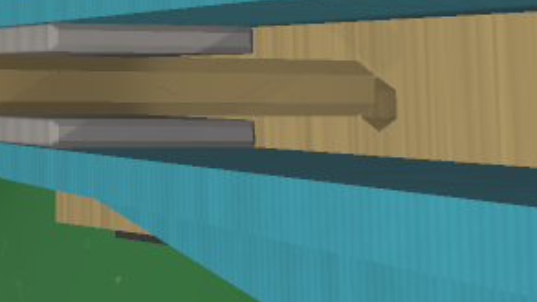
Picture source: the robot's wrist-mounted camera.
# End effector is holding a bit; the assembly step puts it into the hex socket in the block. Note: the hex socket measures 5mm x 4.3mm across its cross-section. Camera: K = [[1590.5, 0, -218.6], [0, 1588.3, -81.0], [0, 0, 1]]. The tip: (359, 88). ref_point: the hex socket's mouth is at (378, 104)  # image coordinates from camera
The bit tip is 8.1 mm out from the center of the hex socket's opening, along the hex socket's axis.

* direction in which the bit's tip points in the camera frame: [0.92, 0.05, 0.40]
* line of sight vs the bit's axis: 47 degrees
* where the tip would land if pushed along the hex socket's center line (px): (429, 88)
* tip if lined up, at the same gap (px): (309, 104)
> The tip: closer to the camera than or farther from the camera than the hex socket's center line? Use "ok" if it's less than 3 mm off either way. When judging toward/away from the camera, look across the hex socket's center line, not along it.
closer
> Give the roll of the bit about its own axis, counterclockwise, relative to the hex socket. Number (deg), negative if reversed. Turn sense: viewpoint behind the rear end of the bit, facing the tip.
-3
